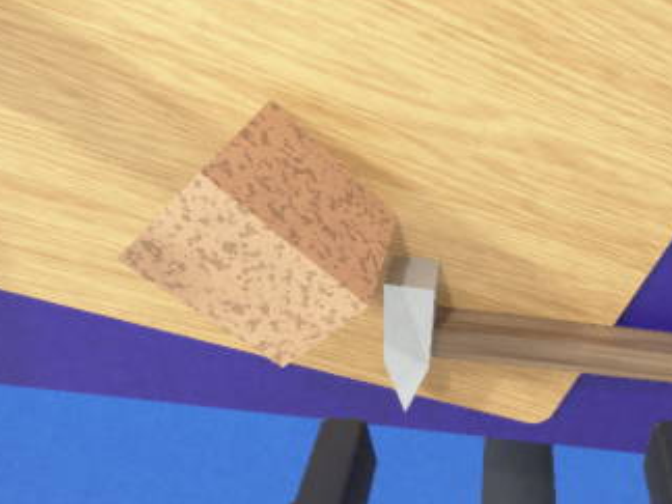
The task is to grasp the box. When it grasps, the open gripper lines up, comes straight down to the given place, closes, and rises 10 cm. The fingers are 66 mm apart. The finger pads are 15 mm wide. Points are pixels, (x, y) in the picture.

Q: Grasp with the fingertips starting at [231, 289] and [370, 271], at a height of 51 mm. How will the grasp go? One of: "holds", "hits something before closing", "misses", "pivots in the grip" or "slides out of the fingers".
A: hits something before closing
